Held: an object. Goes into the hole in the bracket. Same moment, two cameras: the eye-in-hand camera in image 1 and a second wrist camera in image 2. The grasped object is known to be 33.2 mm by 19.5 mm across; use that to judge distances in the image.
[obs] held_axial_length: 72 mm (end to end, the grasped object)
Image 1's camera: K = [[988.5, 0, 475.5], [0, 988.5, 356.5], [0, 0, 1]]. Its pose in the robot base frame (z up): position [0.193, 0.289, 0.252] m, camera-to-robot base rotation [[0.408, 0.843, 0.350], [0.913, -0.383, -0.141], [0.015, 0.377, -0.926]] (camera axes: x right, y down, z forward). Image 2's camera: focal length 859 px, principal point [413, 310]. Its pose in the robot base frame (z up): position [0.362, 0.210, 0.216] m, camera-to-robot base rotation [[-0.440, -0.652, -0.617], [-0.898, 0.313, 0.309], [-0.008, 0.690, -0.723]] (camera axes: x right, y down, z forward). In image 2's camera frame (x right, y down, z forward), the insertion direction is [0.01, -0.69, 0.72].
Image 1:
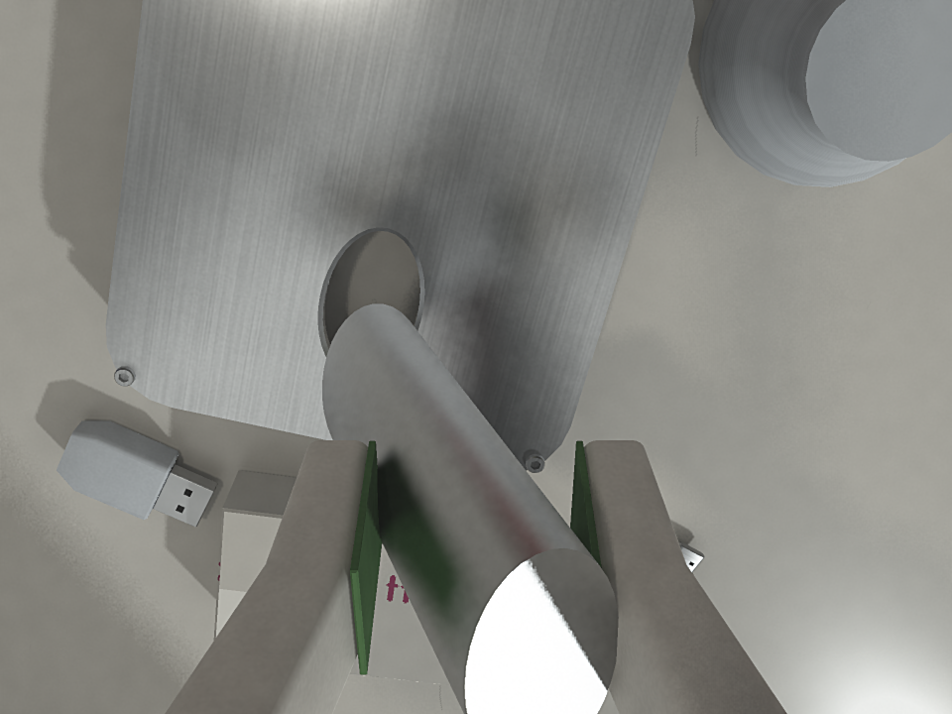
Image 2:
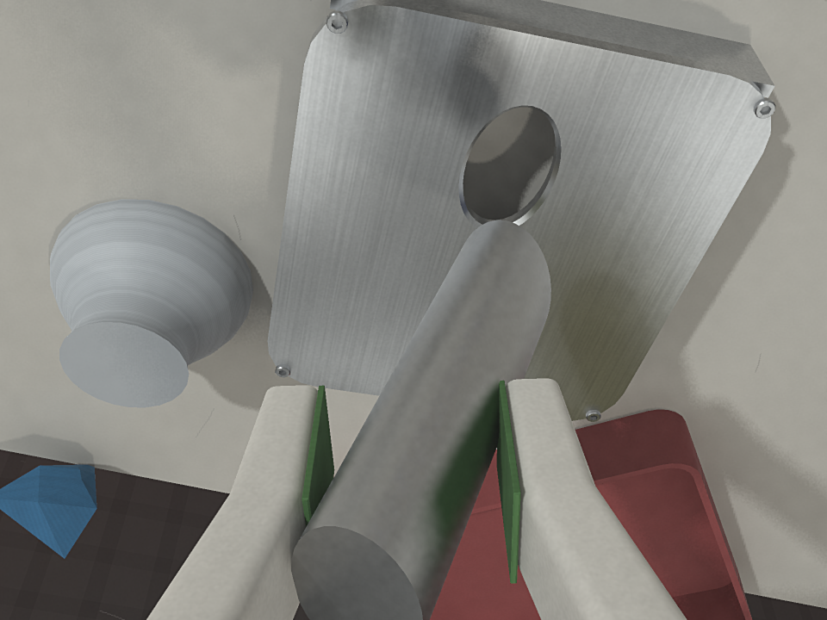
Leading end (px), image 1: [376, 389]
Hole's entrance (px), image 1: [371, 307]
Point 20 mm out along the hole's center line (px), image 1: [362, 340]
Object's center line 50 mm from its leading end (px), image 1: [475, 553]
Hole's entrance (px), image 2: [508, 173]
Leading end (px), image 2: [502, 290]
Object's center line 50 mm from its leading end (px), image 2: [413, 479]
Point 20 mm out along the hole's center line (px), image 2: [515, 226]
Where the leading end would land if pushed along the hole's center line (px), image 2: [490, 169]
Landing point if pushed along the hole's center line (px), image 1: [391, 311]
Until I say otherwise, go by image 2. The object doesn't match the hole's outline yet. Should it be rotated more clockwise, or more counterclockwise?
It should be rotated more clockwise.
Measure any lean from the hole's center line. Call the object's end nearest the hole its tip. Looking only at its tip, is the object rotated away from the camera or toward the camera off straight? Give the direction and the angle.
Away from the camera, 7°
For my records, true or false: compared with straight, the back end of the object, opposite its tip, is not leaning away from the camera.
True
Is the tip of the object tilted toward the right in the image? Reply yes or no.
yes
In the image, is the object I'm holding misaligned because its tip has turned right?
Yes
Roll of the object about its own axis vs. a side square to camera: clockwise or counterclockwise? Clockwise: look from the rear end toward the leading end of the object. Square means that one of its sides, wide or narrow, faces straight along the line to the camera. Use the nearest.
Counterclockwise
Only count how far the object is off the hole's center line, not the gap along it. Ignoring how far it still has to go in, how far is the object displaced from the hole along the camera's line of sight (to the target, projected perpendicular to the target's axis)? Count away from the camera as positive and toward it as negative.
-1.5 mm
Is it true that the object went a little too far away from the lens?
No
